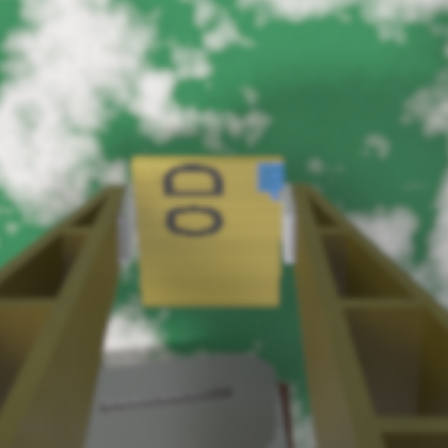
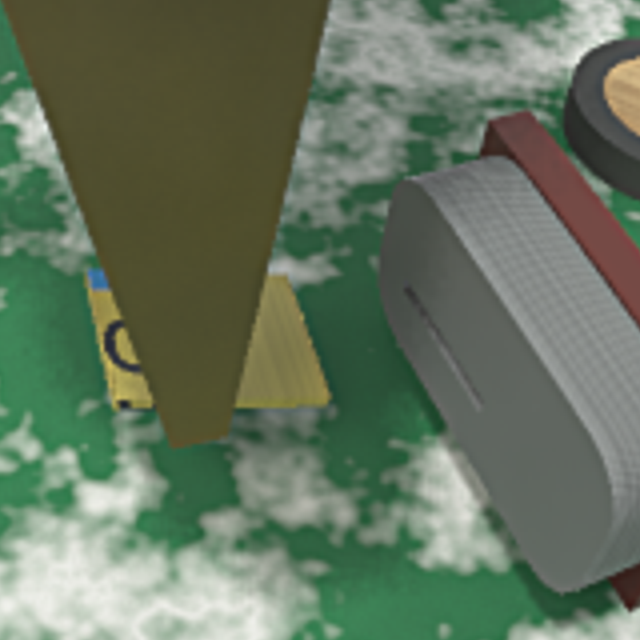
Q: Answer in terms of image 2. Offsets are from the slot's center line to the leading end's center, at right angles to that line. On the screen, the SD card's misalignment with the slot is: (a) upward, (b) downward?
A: (a) upward

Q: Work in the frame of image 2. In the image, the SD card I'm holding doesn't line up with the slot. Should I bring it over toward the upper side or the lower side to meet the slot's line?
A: lower

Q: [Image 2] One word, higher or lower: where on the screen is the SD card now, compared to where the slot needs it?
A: higher

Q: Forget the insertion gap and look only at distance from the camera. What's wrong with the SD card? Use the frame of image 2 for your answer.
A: Too far from the camera.

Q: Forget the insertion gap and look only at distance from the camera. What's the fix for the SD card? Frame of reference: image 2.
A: Move it toward the camera.

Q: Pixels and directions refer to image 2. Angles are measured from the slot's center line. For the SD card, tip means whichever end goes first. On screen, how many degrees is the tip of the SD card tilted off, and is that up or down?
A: 15°, down

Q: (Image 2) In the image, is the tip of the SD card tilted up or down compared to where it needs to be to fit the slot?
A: down

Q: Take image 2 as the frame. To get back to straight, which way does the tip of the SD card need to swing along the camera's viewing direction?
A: Toward the camera

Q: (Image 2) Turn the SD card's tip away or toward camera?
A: toward
